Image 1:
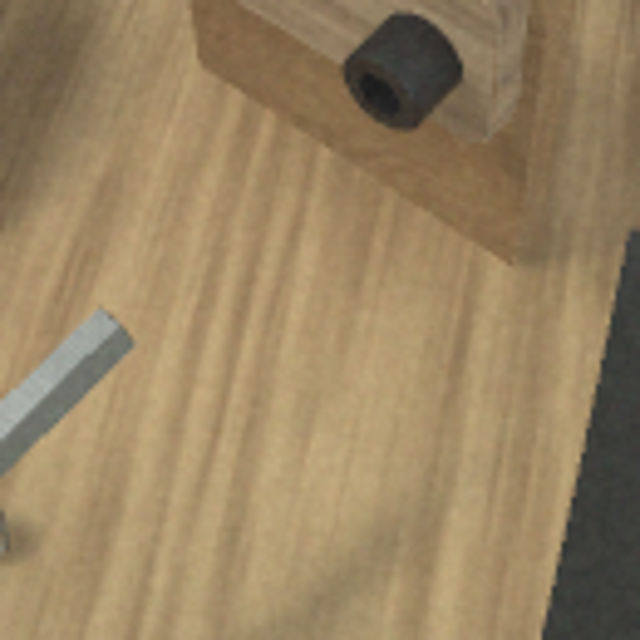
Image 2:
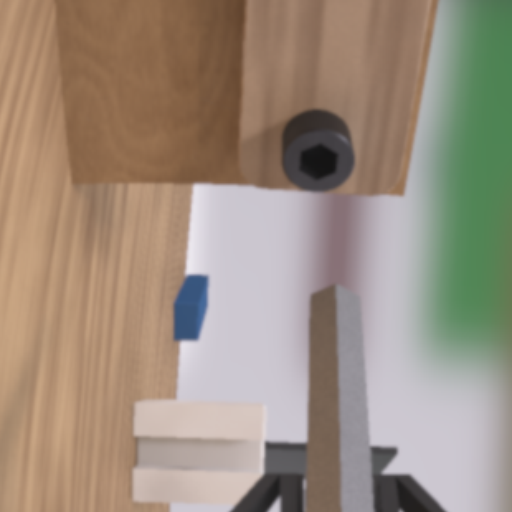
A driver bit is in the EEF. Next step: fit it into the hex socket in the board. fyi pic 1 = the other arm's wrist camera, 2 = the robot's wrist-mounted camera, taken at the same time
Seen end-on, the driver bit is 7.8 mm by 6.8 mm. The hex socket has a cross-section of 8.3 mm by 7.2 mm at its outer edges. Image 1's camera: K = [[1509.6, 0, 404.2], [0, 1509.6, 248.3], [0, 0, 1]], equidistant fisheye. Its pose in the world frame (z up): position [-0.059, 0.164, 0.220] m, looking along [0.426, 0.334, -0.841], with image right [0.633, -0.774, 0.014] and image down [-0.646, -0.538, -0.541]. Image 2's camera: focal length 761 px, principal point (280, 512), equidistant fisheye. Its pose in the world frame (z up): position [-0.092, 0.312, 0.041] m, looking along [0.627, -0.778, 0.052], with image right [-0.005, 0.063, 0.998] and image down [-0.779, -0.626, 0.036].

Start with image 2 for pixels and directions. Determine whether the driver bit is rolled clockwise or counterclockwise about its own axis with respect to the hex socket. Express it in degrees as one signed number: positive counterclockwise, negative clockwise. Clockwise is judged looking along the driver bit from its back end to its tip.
3

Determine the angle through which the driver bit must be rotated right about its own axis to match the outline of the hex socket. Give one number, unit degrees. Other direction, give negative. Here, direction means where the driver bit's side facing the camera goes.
3

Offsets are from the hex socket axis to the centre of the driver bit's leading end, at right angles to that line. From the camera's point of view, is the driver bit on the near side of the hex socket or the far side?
The near side.

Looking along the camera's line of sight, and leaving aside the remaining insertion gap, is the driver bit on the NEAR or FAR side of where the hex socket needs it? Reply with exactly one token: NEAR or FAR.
NEAR

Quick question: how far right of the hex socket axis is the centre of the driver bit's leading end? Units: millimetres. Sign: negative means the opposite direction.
0.3

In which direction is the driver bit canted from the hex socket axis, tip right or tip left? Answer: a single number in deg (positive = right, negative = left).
2

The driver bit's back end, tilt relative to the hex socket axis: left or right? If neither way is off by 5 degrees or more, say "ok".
ok

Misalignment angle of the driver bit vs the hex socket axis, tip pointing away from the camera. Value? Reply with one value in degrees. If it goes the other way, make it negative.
3
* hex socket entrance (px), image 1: (379, 94)
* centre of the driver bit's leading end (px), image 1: (117, 327)
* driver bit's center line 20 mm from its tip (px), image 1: (6, 434)
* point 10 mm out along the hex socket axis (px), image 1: (334, 138)
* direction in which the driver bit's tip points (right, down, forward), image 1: [0.65, -0.66, 0.38]
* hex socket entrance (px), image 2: (318, 162)
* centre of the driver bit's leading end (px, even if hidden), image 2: (334, 305)
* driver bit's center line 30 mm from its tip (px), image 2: (337, 462)
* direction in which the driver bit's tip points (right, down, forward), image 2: [0.04, -0.77, 0.64]
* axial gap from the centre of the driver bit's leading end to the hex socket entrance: 50.6 mm
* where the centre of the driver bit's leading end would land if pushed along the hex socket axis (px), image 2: (318, 148)
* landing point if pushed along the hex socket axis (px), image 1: (362, 85)

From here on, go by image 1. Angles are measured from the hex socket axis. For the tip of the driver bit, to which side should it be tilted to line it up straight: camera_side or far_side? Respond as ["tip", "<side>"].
["tip", "far_side"]

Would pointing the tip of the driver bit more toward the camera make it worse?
Yes
